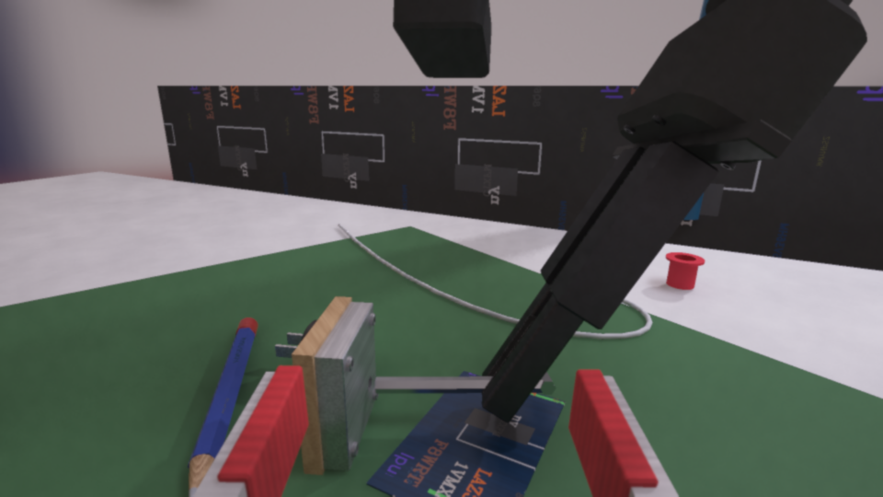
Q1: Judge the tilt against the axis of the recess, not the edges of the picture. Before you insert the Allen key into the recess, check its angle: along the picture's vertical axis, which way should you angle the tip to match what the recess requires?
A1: Up
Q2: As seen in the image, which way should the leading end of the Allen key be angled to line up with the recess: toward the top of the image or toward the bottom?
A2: top
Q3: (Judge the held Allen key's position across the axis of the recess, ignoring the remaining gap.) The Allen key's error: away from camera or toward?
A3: Toward the camera.
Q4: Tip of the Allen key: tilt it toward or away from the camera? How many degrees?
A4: Away, 5°
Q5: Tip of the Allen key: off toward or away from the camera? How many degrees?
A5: Toward, 5°
